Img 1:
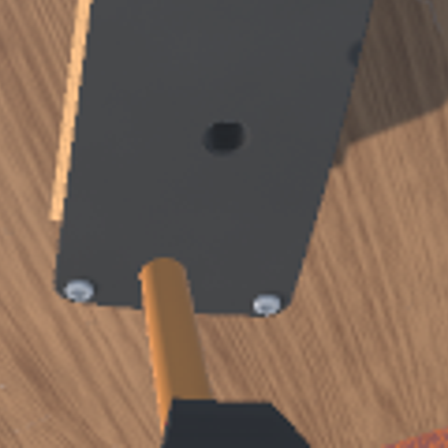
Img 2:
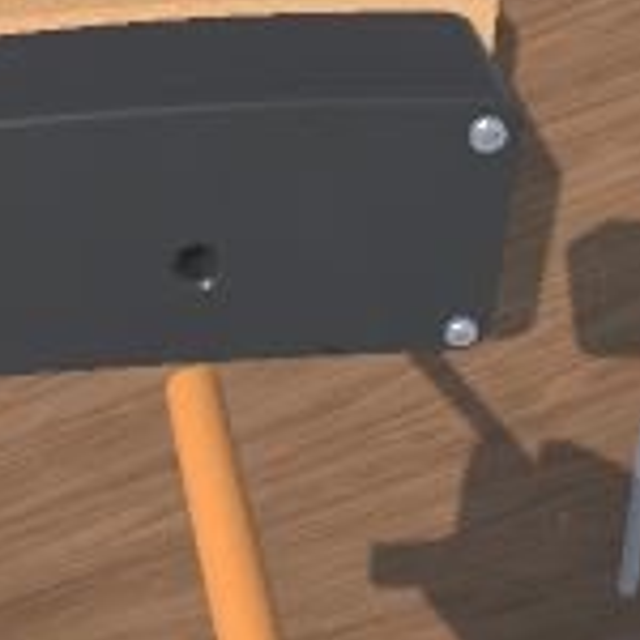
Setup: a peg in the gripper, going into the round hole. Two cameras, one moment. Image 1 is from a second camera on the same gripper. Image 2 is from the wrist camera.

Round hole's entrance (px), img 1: (227,138)
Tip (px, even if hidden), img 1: (163,273)
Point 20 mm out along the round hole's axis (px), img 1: (235,202)
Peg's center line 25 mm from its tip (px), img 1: (181,375)
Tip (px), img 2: (192,384)
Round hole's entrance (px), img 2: (198,265)
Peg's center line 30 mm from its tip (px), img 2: (240,593)
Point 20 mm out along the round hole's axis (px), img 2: (199,351)
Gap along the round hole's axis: 40 mm
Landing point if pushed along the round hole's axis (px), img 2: (192,200)
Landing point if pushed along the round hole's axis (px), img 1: (160,132)
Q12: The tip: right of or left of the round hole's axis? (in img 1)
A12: Left
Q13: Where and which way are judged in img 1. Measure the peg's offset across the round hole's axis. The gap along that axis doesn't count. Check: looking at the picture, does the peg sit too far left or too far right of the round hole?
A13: Too far left
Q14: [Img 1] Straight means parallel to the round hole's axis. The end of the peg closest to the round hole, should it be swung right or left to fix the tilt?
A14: It should be swung right.
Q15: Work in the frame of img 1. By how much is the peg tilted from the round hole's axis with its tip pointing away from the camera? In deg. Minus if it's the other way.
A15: +8
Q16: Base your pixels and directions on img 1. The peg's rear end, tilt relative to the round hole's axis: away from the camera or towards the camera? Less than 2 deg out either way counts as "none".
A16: Towards
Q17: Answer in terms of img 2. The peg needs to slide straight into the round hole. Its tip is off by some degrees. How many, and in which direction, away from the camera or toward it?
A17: 3 degrees, toward the camera.
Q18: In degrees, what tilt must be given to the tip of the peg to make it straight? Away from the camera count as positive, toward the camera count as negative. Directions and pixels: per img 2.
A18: +3°
